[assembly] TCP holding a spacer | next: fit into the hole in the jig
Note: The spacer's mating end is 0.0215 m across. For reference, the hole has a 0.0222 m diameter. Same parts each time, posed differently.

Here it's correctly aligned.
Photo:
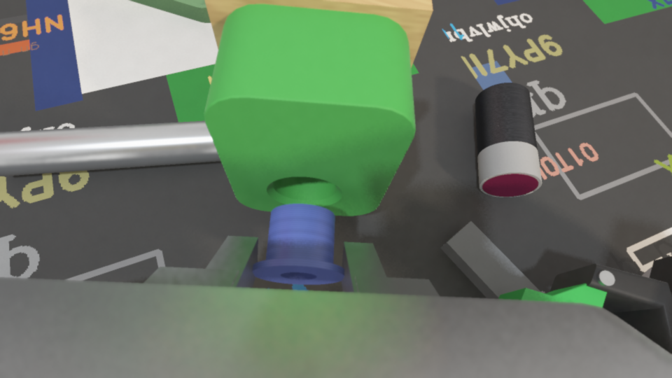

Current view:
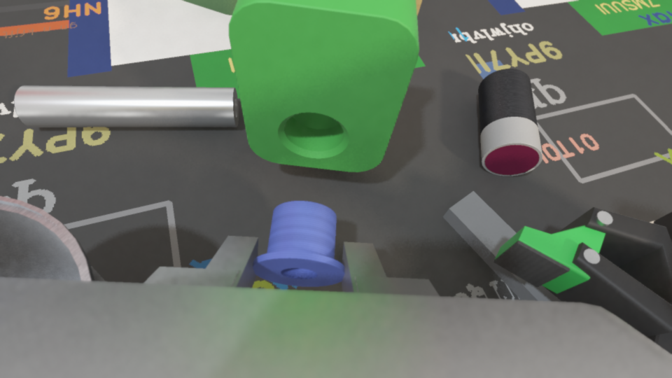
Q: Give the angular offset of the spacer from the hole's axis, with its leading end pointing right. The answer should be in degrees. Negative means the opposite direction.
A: -2

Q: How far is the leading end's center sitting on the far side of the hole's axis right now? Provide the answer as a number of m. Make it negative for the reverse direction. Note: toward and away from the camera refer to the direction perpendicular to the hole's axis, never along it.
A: 0.0068

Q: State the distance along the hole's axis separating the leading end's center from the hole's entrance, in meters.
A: 0.0288

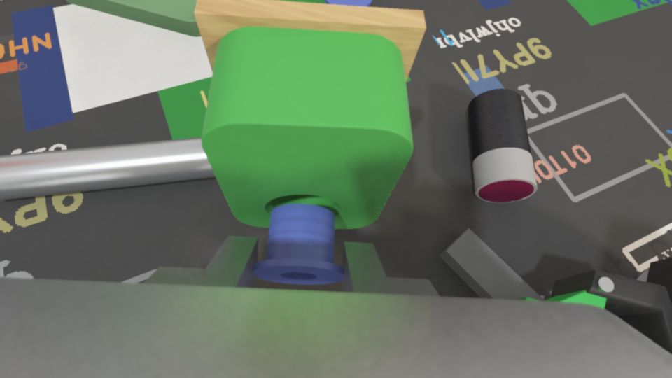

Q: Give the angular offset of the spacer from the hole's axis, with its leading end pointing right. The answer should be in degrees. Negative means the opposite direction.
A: 2

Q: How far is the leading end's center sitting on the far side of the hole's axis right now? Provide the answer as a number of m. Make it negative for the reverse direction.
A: -0.0021

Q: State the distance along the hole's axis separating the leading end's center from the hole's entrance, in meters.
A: 0.0030

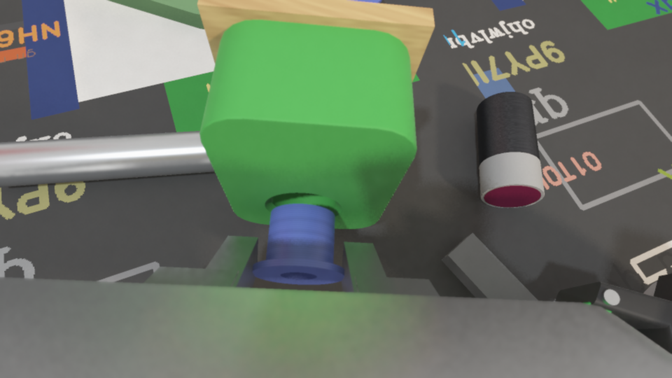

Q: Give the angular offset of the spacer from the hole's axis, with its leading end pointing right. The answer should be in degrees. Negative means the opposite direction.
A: 0

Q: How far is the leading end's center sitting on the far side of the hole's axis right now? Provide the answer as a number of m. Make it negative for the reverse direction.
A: -0.0001

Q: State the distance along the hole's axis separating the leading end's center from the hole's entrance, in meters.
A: 0.0028

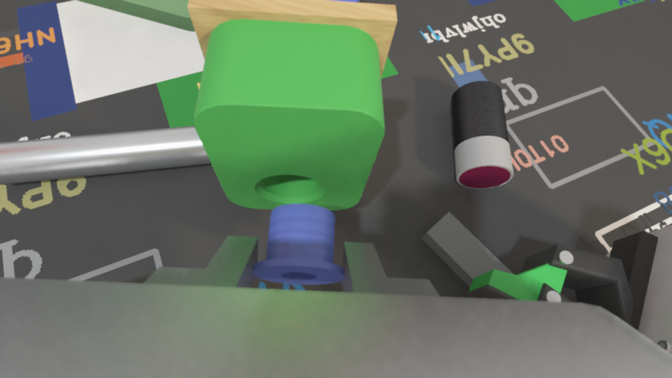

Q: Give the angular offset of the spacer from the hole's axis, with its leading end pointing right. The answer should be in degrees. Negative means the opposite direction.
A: 2

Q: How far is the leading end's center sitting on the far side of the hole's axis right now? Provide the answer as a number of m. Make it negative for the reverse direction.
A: -0.0092

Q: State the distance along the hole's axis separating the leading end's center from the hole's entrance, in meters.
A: 0.0134

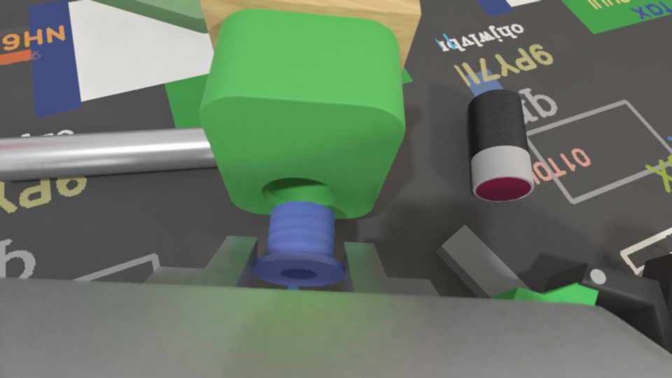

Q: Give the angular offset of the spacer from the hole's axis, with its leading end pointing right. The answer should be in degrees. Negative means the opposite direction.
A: 0

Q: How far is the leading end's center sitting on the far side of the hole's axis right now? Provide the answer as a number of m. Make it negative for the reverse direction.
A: -0.0008

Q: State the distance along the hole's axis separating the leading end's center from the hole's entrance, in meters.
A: 0.0079

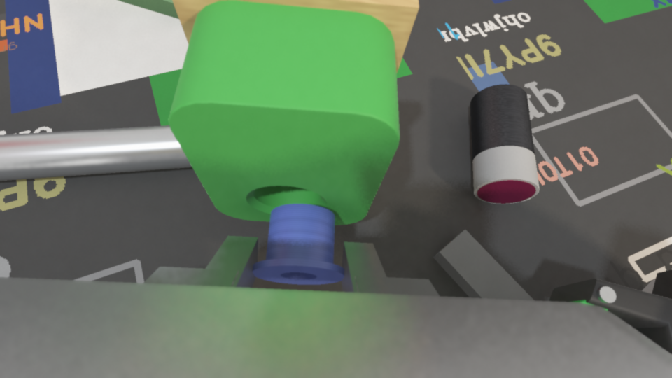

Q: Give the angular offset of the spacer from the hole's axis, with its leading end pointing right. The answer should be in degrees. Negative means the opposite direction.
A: 0

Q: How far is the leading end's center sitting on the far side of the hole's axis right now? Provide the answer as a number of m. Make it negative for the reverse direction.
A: 0.0047

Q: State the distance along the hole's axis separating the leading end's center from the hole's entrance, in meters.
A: 0.0024

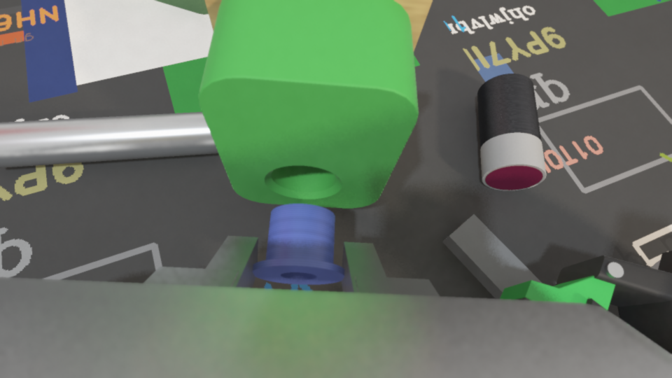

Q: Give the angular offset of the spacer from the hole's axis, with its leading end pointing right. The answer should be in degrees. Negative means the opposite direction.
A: 0

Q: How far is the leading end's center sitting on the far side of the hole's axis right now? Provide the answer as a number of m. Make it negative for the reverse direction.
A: 0.0045

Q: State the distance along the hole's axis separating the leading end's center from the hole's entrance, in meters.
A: 0.0098
